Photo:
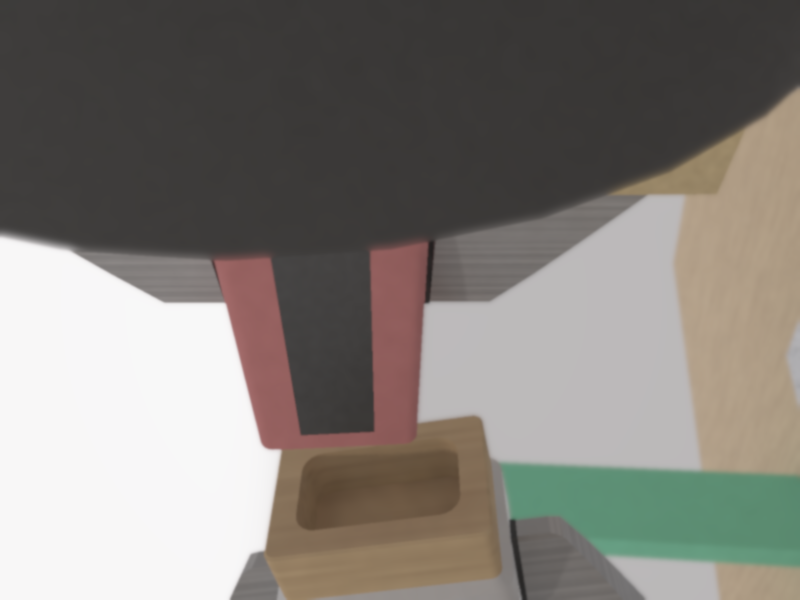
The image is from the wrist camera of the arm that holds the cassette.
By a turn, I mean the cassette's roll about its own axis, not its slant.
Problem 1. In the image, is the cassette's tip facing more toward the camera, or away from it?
Away

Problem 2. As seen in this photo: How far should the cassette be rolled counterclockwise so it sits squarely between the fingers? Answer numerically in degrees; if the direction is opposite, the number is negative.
-3

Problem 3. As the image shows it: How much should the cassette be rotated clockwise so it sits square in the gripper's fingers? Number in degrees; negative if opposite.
3
